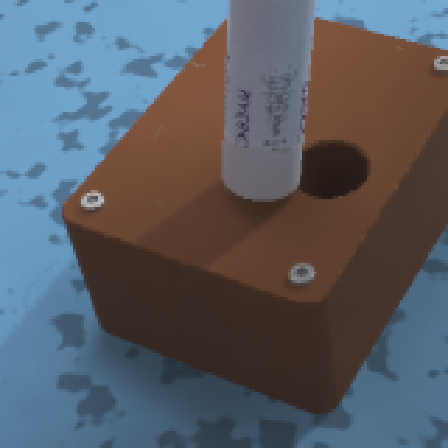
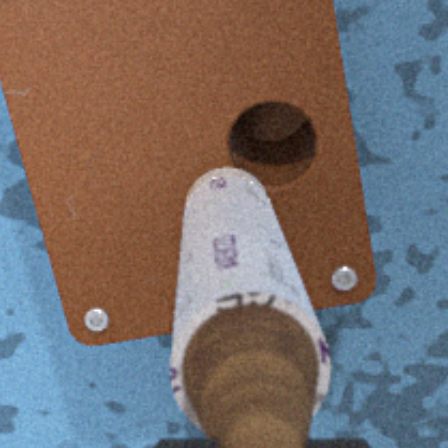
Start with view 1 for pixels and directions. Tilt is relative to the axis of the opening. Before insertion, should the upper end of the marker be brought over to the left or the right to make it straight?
left

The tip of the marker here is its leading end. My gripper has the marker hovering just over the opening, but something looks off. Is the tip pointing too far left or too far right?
Too far left.

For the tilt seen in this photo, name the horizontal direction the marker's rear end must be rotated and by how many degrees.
Left, 9.6°

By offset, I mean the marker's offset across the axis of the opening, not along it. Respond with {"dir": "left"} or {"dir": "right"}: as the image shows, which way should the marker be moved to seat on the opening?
{"dir": "right"}

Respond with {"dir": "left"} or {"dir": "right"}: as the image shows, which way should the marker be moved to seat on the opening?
{"dir": "right"}

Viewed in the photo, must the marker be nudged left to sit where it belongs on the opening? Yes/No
No

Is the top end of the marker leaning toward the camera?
No

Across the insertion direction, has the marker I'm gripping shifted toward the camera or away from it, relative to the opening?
It has shifted toward the camera.
